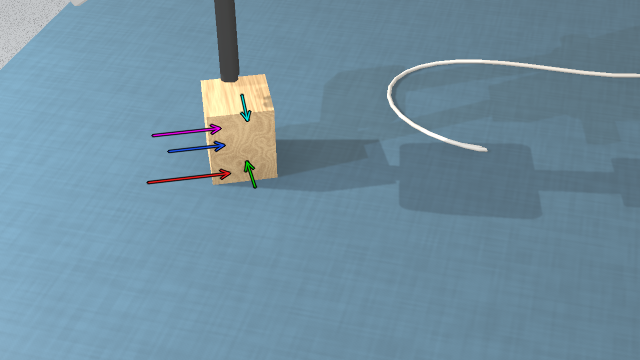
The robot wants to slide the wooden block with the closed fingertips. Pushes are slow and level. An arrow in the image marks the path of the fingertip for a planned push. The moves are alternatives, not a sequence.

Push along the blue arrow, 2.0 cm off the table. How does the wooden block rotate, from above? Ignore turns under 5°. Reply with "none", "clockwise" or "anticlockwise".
anticlockwise

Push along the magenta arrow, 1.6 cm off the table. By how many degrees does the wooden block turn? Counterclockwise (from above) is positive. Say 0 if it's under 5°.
-20

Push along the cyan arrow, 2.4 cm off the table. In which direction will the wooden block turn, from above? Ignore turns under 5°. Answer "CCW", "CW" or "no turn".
CW
